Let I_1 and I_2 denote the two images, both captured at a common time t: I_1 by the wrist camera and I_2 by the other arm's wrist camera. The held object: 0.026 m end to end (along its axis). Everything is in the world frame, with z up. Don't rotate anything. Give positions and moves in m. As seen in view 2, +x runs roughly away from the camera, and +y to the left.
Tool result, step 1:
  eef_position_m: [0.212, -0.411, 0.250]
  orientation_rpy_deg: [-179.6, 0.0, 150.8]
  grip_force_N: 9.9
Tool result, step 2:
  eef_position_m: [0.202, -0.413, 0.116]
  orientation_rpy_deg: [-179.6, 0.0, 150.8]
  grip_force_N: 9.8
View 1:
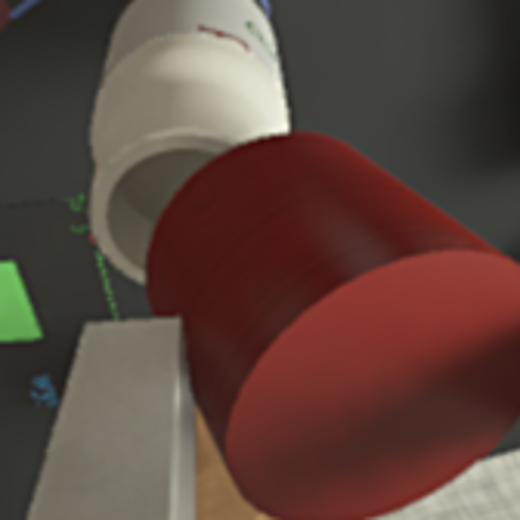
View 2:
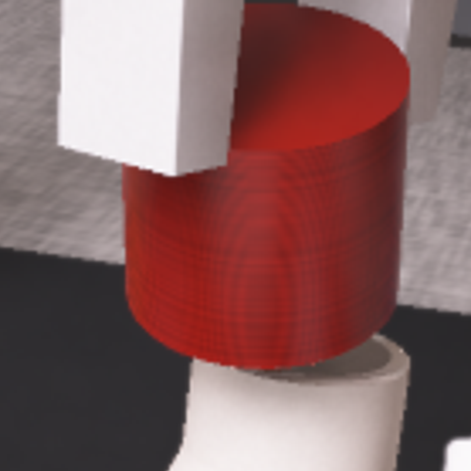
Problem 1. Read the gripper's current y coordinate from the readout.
-0.413
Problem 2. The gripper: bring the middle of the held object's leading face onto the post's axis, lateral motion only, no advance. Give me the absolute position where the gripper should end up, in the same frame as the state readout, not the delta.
[0.210, -0.418, 0.116]
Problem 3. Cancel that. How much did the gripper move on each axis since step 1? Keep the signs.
[-0.010, -0.002, -0.134]
